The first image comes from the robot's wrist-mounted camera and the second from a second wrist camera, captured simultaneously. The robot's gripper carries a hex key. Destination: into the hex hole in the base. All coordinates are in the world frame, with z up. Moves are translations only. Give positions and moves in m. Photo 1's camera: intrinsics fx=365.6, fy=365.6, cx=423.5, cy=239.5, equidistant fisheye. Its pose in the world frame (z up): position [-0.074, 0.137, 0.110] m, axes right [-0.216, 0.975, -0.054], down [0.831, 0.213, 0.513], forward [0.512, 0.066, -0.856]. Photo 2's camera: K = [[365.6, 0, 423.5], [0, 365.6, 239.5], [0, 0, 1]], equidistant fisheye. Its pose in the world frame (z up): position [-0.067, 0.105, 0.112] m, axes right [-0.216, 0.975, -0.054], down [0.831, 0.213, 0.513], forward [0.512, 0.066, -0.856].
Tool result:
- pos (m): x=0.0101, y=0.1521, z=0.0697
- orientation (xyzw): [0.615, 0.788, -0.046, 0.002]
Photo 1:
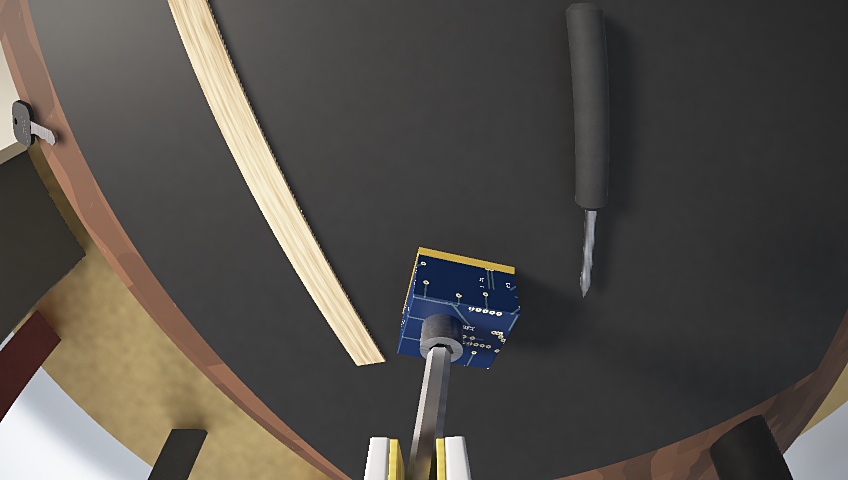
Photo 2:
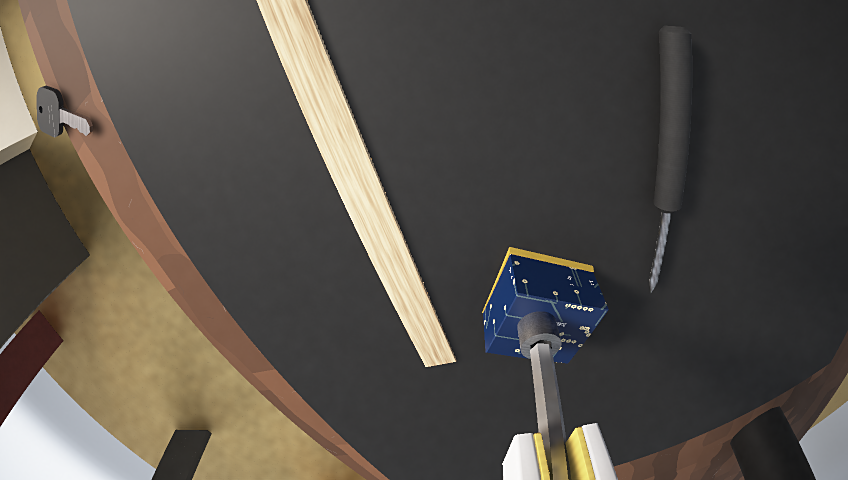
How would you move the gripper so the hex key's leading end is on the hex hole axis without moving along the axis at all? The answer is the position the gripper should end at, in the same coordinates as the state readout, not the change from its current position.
x=0.0105, y=0.1527, z=0.0697
